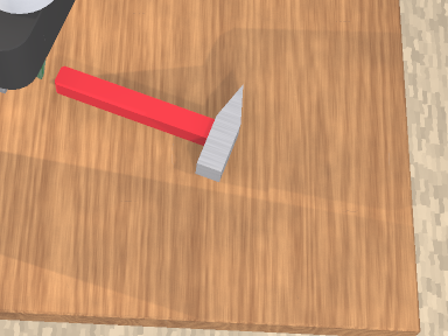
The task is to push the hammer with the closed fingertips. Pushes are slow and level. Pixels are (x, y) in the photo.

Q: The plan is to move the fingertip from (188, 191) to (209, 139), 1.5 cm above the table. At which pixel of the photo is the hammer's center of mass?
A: (212, 135)

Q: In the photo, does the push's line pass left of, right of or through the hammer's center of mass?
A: Through it

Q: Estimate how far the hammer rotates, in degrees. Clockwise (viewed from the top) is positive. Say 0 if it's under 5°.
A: 0
